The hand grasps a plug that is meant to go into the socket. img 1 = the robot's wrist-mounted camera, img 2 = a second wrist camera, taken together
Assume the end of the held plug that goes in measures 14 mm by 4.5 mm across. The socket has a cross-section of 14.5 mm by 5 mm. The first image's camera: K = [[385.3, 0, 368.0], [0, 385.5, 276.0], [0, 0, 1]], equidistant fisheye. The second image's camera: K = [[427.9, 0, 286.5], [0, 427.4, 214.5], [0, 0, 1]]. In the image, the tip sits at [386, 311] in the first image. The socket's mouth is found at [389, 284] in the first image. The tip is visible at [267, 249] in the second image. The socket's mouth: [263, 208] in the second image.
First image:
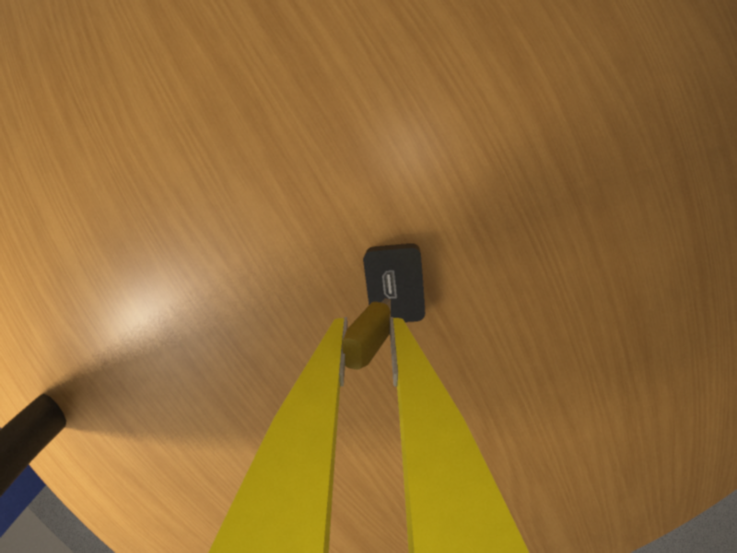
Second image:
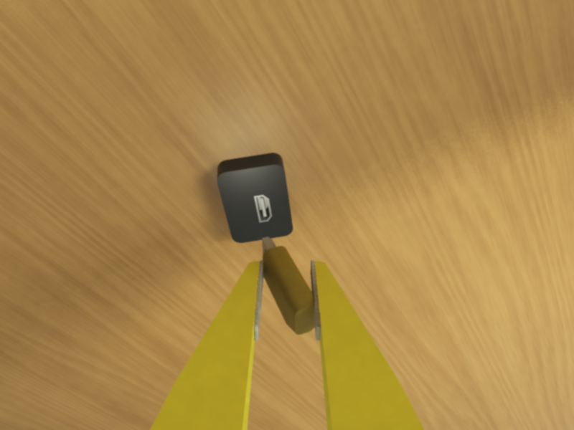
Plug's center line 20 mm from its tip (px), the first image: [371, 330]
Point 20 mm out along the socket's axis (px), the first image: [387, 298]
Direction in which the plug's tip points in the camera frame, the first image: [0.36, -0.32, 0.87]
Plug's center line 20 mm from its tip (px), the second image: [284, 280]
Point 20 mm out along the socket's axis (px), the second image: [266, 235]
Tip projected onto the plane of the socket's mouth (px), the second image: [263, 205]
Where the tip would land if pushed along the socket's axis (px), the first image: [389, 288]
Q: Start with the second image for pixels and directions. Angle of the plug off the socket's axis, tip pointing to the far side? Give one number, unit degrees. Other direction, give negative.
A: +1
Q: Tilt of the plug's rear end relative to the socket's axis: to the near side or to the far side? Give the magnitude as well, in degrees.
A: 1° to the near side
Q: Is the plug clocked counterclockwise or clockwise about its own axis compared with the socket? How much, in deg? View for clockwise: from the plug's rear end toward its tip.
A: 7° clockwise
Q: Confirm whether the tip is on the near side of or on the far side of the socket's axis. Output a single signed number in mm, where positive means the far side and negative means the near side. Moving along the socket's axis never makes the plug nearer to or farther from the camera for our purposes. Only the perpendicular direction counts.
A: -2.1
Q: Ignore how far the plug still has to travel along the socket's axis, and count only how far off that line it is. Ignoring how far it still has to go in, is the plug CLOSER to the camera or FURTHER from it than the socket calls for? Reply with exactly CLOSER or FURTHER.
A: CLOSER
